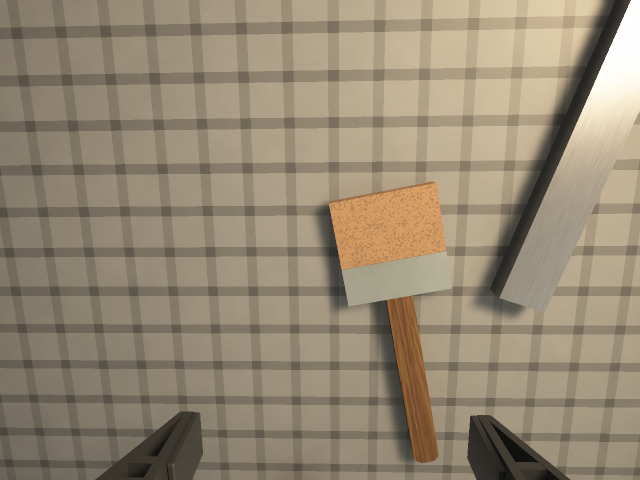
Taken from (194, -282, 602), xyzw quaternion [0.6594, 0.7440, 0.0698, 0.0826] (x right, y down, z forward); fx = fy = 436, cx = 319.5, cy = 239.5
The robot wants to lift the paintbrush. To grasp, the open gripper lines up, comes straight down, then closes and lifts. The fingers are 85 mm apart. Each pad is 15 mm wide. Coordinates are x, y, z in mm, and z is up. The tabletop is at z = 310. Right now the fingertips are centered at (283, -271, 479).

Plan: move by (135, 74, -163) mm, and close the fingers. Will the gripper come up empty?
Yes

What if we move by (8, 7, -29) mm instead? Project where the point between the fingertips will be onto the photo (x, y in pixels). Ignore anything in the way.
(348, 406)

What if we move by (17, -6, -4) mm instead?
(308, 469)

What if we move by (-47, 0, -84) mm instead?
(345, 238)

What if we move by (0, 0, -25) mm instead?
(333, 390)
